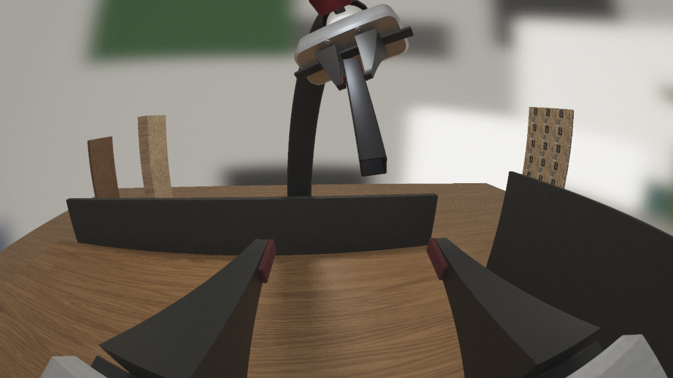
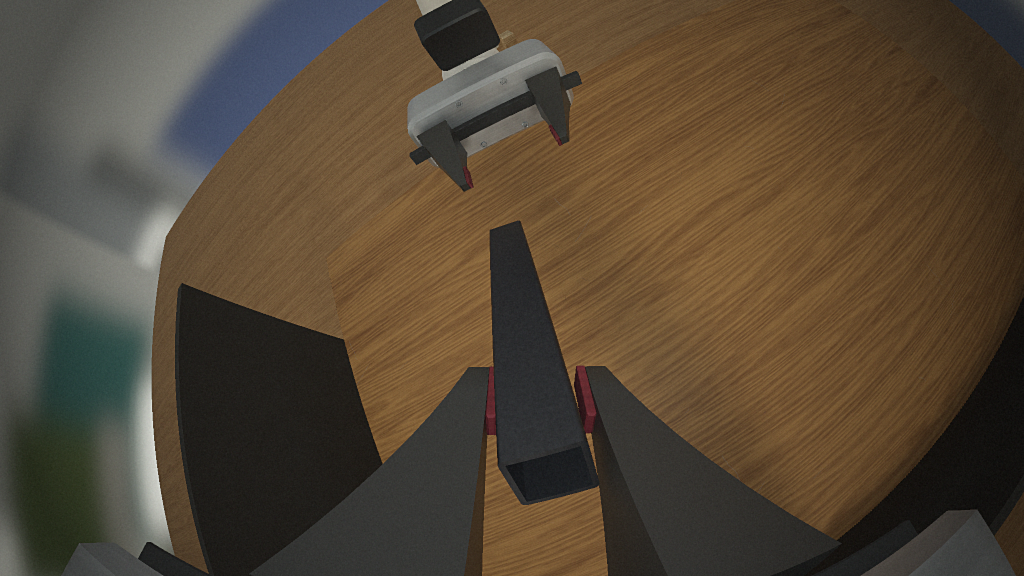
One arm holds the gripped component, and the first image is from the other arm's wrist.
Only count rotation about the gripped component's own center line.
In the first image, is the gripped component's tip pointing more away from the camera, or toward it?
toward

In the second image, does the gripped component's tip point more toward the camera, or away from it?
away

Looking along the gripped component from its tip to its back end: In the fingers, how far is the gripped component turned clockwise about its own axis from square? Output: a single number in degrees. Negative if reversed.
18
